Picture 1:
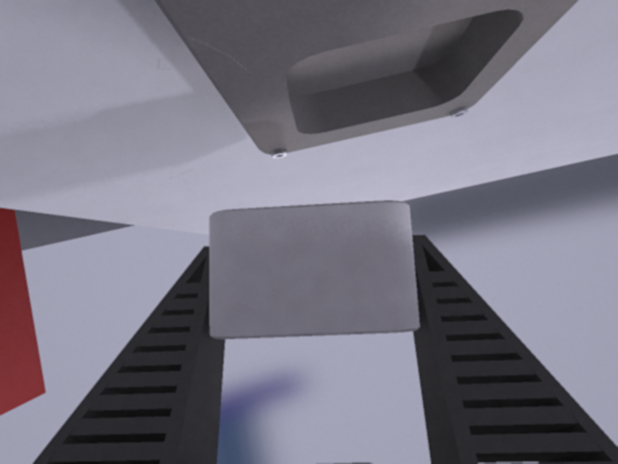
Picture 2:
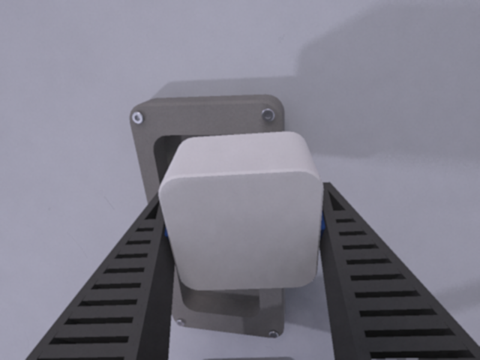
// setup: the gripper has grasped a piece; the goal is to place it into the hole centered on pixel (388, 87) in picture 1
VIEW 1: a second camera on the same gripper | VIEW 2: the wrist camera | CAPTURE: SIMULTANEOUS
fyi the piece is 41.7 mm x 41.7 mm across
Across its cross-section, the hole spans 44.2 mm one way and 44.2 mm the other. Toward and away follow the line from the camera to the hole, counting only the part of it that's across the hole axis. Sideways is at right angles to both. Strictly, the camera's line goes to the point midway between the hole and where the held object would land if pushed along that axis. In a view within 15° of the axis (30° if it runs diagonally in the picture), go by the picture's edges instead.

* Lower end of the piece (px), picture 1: x=312, y=222
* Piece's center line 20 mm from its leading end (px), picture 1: x=316, y=305
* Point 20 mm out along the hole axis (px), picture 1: x=408, y=174
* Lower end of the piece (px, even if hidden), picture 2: x=244, y=190
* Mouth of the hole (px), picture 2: x=204, y=182
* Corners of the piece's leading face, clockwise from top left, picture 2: x=176, y=139, x=306, y=131, x=302, y=233, x=195, y=237
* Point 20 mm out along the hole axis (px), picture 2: x=189, y=204
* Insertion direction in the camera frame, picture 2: [0.19, -0.42, 0.89]
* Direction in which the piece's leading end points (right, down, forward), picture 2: [0.02, -0.51, 0.86]
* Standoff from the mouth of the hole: 25.0 mm
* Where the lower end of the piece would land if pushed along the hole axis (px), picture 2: x=255, y=163
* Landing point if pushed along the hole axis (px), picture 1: x=291, y=124
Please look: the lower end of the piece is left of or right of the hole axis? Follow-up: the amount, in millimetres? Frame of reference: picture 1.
Left, 24.0 mm
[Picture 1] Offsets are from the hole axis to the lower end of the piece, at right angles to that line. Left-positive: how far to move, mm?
-24.0 mm
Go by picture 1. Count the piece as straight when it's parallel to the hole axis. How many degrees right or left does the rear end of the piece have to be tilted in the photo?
9° right.
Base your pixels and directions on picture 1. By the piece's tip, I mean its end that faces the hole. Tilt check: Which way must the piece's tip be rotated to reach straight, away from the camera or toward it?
The tip must be rotated 7° toward the camera.
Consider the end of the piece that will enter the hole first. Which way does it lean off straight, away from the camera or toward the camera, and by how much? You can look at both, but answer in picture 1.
Away from the camera, 7°
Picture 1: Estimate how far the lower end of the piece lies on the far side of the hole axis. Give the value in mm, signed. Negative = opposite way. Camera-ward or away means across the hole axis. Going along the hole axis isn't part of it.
7.3
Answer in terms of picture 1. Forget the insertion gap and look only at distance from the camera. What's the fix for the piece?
Move it toward the camera.
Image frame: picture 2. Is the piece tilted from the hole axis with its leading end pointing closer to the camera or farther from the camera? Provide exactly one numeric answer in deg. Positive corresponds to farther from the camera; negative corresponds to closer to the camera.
0
